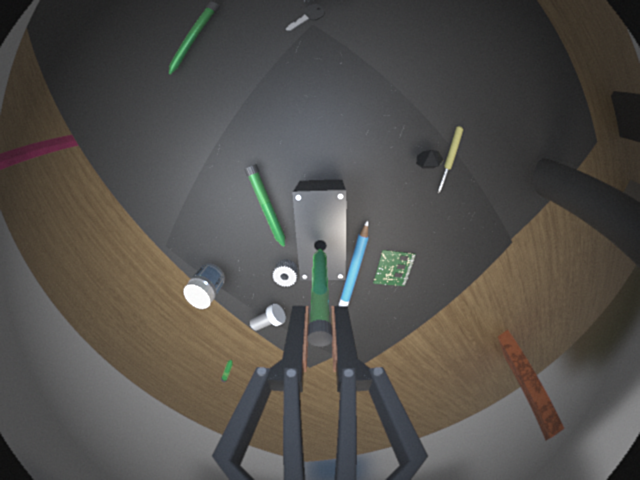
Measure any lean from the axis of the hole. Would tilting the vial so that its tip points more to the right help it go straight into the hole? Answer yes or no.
yes
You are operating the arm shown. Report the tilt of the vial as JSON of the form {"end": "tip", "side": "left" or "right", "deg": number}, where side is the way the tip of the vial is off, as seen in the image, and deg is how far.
{"end": "tip", "side": "left", "deg": 2}
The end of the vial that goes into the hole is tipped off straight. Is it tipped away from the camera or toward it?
toward
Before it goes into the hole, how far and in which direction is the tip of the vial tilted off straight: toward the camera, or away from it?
2° toward the camera
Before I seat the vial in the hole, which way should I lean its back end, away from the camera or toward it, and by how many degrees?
Toward the camera, by 2 degrees.
